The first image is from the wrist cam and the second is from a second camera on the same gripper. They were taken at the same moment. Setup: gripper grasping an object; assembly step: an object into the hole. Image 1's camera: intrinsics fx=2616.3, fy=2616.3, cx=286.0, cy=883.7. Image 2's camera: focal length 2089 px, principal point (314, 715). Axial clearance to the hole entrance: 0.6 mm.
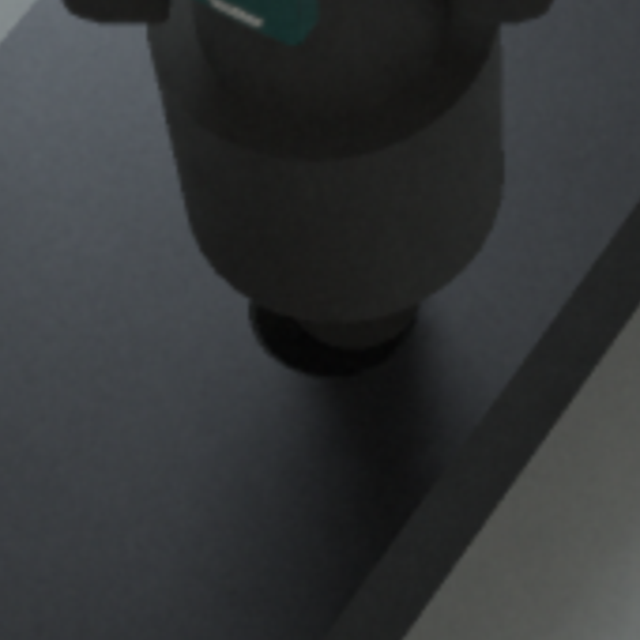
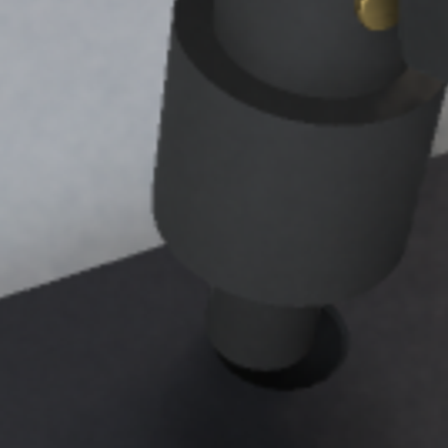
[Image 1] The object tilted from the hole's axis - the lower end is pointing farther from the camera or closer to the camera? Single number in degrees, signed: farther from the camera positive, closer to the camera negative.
5

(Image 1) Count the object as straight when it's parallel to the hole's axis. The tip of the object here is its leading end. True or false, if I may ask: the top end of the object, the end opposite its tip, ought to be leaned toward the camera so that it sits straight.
False

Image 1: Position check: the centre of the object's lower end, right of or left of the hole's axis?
Right

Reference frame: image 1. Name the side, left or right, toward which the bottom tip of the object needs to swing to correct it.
left

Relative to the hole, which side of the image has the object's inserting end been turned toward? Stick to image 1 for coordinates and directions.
Right

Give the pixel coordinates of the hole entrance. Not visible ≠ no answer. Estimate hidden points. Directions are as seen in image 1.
(332, 308)

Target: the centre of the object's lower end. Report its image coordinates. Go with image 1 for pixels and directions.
(356, 291)

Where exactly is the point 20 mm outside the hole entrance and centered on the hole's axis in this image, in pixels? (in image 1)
(323, 121)

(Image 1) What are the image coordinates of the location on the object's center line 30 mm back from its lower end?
(324, 28)

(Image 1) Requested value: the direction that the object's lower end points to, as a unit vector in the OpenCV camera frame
[0.09, 0.31, 0.95]

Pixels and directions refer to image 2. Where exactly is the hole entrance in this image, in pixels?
(281, 337)

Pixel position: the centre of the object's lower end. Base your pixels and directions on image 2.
(259, 331)

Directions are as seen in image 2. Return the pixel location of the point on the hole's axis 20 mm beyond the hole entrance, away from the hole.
(296, 168)

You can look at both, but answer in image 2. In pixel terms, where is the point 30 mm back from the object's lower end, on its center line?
(310, 50)

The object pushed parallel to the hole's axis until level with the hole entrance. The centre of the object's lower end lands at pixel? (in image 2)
(259, 335)

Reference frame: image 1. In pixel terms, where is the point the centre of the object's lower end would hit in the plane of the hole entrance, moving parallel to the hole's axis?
(356, 296)
